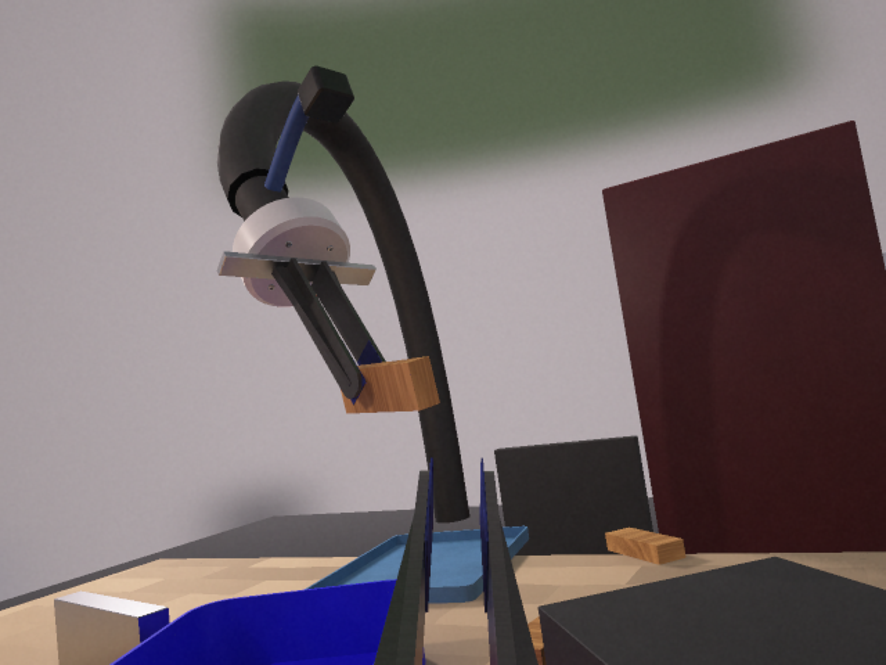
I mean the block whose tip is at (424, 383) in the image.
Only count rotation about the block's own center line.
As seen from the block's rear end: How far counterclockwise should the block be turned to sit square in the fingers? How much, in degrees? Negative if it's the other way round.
13
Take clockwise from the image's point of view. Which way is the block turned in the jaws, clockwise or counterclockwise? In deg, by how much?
Counterclockwise, 13 degrees
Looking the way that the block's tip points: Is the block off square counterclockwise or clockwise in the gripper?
Clockwise
